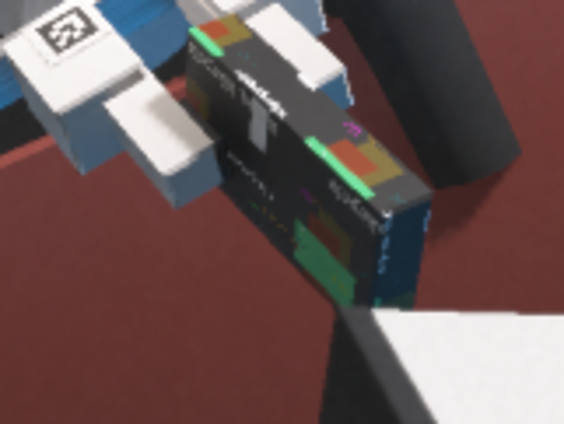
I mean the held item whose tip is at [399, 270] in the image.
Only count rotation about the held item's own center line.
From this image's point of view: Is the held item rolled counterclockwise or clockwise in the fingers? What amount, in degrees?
16 deg clockwise
